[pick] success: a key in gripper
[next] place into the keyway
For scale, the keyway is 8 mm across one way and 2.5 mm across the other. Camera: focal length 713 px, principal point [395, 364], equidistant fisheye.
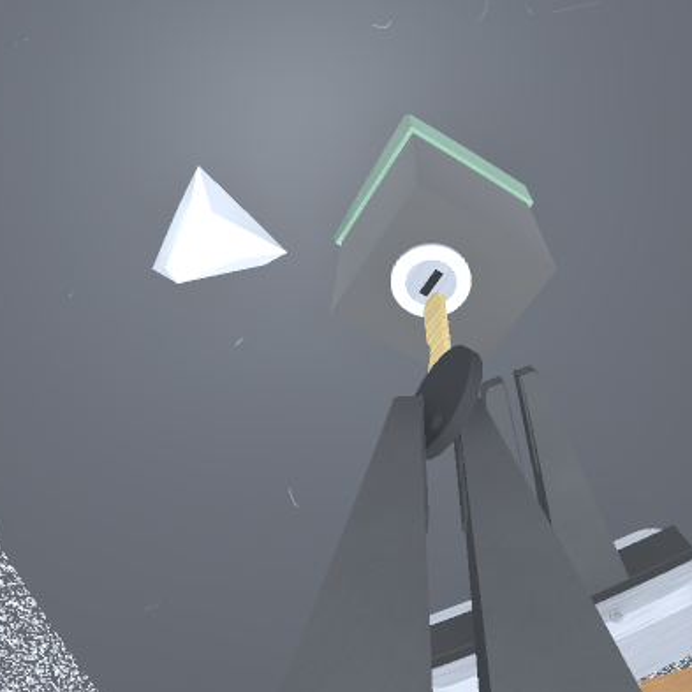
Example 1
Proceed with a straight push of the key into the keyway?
Yes. It's lined up and straight, so guide it straight in.
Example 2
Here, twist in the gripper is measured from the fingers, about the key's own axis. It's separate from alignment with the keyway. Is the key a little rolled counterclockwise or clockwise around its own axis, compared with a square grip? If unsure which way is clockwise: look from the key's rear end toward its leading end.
clockwise
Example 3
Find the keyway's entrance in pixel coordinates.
[431, 283]
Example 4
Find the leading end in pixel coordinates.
[432, 298]
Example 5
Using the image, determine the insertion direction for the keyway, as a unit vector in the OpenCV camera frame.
[0.00, -0.56, 0.83]
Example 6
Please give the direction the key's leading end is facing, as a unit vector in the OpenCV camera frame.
[0.00, -0.56, 0.83]
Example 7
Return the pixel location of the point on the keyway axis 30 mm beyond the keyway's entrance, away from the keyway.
[436, 345]
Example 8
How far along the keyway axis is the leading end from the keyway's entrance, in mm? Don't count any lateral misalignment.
9.0 mm
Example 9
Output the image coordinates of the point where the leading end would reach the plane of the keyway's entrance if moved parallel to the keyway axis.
[430, 282]
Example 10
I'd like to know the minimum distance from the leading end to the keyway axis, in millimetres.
0.2 mm
